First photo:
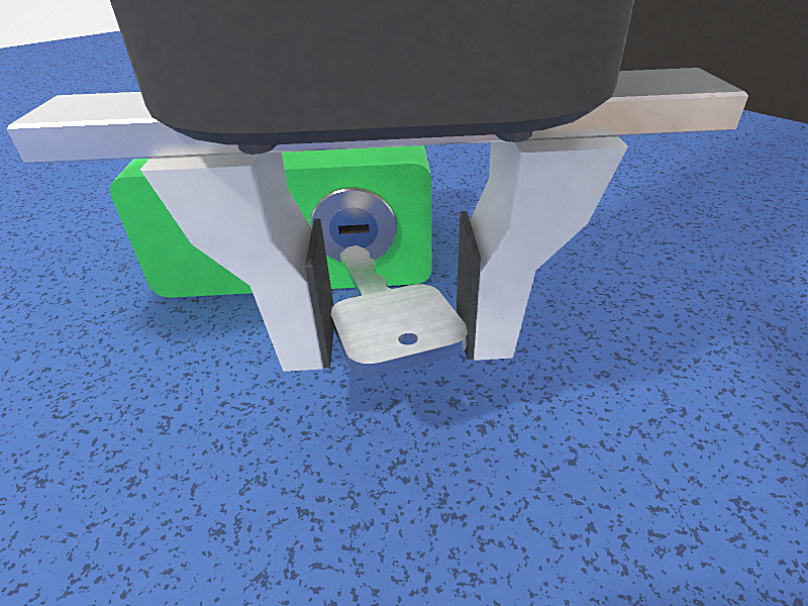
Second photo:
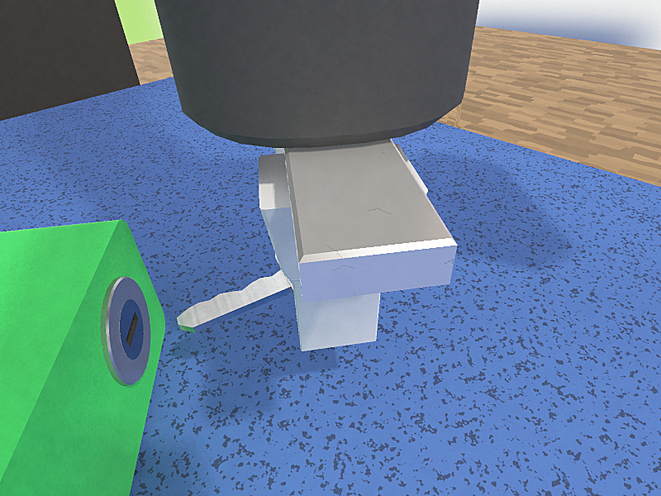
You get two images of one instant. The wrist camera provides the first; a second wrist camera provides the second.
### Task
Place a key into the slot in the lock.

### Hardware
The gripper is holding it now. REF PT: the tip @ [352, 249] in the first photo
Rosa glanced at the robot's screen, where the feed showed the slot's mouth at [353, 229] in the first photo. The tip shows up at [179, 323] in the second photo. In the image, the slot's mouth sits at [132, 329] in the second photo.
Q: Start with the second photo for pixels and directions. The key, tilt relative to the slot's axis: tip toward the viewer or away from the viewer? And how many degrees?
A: Toward, 6°

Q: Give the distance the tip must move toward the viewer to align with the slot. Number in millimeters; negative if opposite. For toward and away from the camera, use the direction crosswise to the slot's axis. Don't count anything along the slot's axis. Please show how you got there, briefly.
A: The second photo: tip at [179, 323], slot at [132, 329]
The first photo: tip at [352, 249], slot at [353, 229]
Let g be the gap along the axis, d the offset away from the second photo's camera, and s the offset downward in the second photo
s ≈ 0.1 mm
In the second photo it looks 10.1 mm out along the axis: 0.94 g + 0.35 d = 10.1
In the first photo it looks 0.0 mm across the axis (right is positive): 0.79 d - 0.61 s = 0.0
Solving: g = 10.7 mm, d = 0.1 mm
Final answer: 0.1

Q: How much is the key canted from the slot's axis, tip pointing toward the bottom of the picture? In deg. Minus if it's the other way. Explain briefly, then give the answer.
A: Tip at [179, 323]
20 mm back along its center line: [258, 291]
If it were straight, that would be at [263, 312]
The difference has a component of 22.6 px toward the top of the picture
At about 4.08 px/mm, that's 22.6 / 4.08 = 5.5 mm
Its rear end leans asin(5.5 / 20) = 16° that way, so its tip points toward the bottom of the picture
Final answer: 16
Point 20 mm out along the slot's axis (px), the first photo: [351, 267]
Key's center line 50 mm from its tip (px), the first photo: [412, 351]
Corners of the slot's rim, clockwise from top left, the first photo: [337, 225], [368, 224], [369, 232], [339, 234]
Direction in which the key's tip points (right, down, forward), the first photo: [-0.32, -0.48, 0.81]
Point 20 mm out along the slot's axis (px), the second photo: [218, 318]
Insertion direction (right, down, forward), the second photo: [-0.99, 0.11, -0.10]
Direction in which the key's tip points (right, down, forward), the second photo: [-0.90, 0.36, -0.24]
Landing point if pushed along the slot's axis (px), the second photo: [132, 329]
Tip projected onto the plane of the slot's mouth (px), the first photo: [353, 229]
